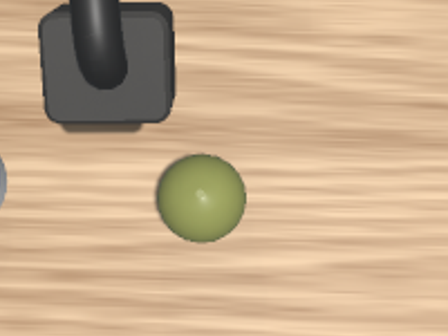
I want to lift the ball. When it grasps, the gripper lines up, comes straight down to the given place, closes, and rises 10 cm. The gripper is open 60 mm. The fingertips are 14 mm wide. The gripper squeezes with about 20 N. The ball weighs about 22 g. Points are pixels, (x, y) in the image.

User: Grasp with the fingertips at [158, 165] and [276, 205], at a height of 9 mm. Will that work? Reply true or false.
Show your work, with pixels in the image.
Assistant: Way in: clear.
The fingers overlap it by 32 mm from their tips.
Width at the pads: 40 mm
Once gripped, the pads press on it about 10° from head-on.
Weight: about 22 g
Center of mass: [201, 198], 9 mm horizontally from the middle of where it's gripped
The pads can hold that.
Answer: true
